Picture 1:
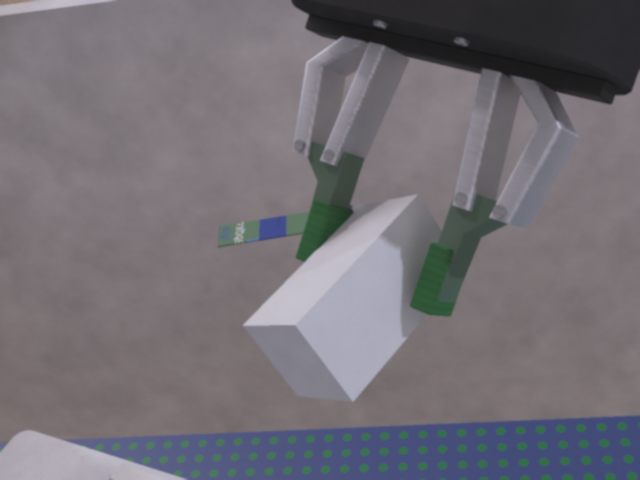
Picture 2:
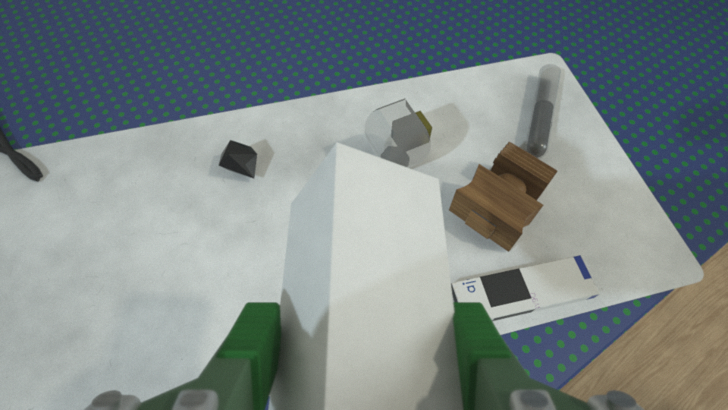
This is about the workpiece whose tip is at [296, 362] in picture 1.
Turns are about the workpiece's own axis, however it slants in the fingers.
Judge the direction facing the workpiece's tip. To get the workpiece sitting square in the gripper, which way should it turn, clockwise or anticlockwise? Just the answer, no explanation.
Clockwise
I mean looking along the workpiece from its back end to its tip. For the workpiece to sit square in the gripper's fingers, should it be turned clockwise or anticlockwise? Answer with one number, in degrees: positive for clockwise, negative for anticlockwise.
-29
